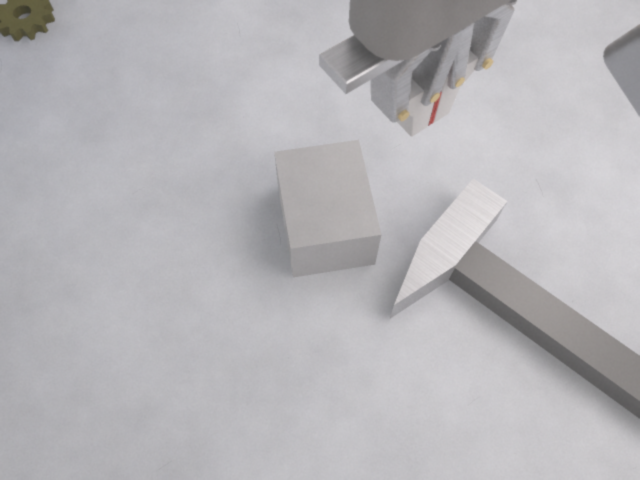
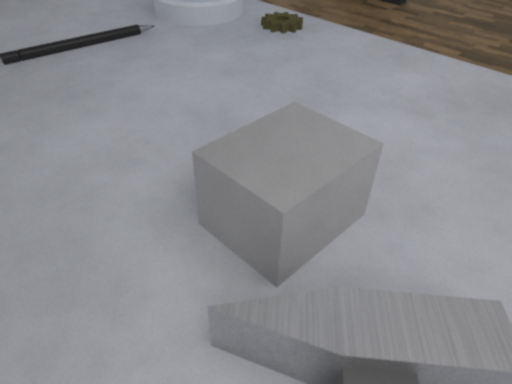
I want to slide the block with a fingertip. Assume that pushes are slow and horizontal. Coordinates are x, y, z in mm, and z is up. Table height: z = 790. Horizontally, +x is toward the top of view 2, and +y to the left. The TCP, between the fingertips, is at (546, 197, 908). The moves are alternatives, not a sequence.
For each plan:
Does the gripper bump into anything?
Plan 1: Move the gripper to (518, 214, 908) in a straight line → No.
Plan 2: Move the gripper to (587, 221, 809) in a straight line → Yes.
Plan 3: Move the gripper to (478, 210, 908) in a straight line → No.
